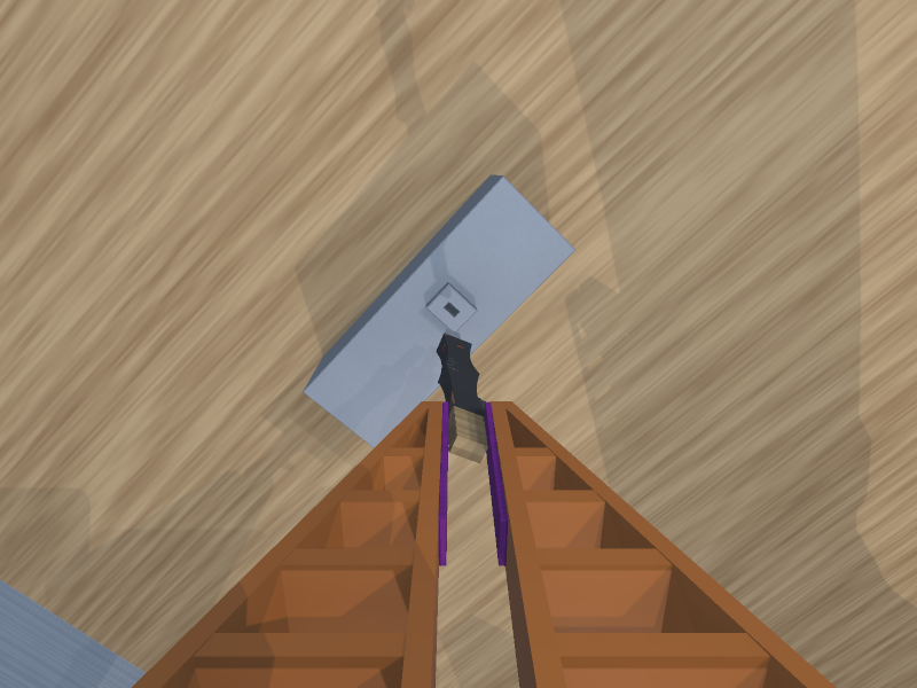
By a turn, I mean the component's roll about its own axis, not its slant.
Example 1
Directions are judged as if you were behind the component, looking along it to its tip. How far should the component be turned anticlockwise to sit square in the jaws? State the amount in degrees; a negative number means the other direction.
23
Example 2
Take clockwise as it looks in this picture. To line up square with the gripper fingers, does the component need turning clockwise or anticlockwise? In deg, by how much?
23 deg anticlockwise
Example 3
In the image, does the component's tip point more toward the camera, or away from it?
away
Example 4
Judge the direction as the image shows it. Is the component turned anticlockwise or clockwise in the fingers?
clockwise
